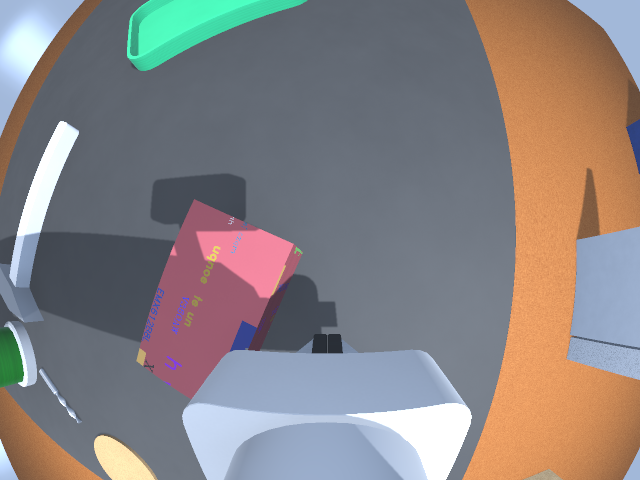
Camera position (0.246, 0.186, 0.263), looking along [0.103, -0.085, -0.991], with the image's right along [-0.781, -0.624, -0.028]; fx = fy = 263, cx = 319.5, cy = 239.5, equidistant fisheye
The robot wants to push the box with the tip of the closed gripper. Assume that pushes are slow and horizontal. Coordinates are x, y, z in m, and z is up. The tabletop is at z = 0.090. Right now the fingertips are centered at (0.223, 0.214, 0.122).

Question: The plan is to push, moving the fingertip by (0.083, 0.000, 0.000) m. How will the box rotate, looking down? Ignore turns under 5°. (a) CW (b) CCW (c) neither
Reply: b

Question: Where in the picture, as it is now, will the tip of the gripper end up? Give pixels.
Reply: (214, 246)
